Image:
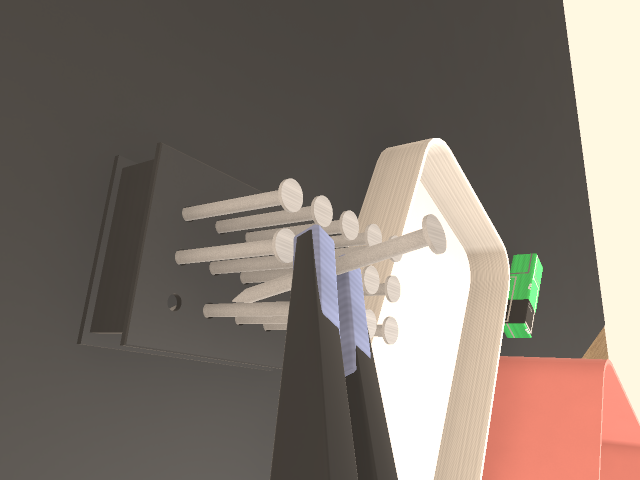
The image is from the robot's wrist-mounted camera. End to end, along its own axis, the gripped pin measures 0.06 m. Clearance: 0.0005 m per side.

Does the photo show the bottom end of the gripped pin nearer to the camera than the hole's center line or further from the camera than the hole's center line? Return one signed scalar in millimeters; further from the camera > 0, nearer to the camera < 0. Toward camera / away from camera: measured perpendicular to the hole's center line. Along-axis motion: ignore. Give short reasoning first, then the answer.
Leading end at (232, 300), hole at (174, 302)
Gap along the axis ≈ 19.4 mm
Pushed straight in, it lands at (184, 302)
Its miss has a component of 10.4 px further from the camera
Scale that way ≈ 2.85 px/mm
Offset = 10.4 / 2.85 = 3.6 mm
Final answer: 3.6

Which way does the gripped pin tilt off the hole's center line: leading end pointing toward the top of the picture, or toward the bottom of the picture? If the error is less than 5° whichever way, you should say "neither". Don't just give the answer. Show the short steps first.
Leading end at (232, 300)
50 mm back along its center line: (395, 247)
If it were straight, that would be at (400, 294)
The difference has a component of 47.9 px toward the top of the picture
At about 4.71 px/mm, that's 47.9 / 4.71 = 10.2 mm
Its back end leans asin(10.2 / 50) = 12° that way, so its leading end points toward the bottom of the picture
Final answer: Down

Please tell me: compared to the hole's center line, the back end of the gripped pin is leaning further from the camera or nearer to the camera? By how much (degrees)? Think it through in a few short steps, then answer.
If it were straight, the gripped pin would be seen about 44° from end-on
It's seen about 46° from end-on
Its back end leans 46 - 44 = 2° further from the camera, so its leading end points nearer to the camera
Final answer: Further, 2°

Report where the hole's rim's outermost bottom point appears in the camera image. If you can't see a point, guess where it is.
(174, 311)

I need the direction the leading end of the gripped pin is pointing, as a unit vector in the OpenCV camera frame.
[-0.78, 0.29, 0.55]

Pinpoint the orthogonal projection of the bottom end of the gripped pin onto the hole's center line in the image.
(222, 300)

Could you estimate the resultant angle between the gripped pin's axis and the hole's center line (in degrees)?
12°
